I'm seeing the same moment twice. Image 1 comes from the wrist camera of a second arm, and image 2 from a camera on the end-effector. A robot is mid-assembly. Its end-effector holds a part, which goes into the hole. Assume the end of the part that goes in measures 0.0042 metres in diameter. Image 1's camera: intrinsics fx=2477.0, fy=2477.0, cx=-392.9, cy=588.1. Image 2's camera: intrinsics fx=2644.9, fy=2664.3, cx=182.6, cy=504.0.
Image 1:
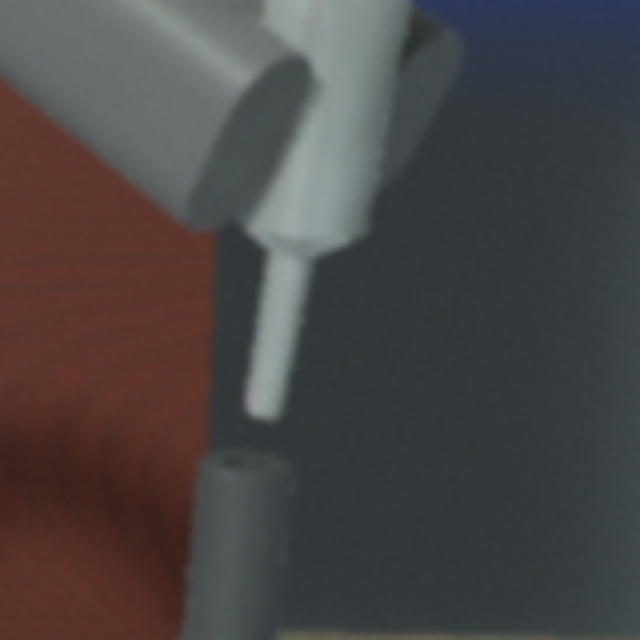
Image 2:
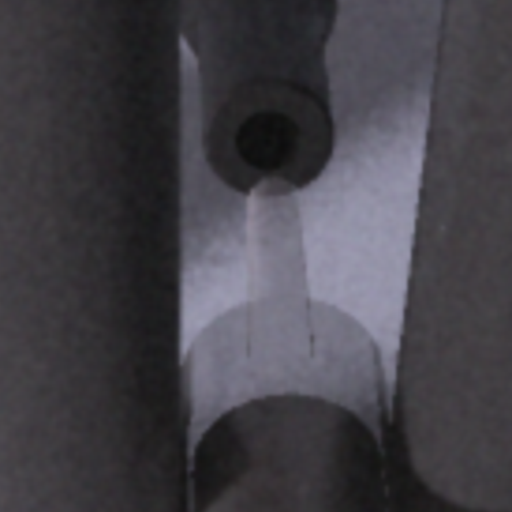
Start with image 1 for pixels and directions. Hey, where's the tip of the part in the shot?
(263, 411)
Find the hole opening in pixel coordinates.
(245, 462)
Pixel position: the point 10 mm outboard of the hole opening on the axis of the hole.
(254, 365)
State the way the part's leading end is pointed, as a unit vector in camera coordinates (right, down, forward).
[-0.06, 0.91, 0.42]
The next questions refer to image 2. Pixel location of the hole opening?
(268, 140)
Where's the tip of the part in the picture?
(273, 198)
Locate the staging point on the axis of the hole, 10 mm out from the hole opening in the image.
(274, 210)
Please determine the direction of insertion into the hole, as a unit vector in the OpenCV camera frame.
[-0.01, -0.57, 0.82]
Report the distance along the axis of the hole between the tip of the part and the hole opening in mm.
5.6 mm
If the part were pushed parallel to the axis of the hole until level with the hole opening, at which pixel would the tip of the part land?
(270, 159)
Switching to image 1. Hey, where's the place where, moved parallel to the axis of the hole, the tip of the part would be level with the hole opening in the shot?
(258, 465)
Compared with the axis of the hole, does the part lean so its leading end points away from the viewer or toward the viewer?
Away
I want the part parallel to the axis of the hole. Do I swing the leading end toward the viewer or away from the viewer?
Toward
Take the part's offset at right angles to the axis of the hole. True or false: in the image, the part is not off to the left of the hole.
True
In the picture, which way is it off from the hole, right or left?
right
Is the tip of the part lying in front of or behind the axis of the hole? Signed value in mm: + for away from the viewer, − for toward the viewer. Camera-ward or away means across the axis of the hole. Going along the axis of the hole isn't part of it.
-0.7
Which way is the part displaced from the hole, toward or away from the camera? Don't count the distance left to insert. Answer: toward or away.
toward
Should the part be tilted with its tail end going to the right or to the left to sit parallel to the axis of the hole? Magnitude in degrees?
Left, 5°
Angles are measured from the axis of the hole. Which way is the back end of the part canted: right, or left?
It's canted right.
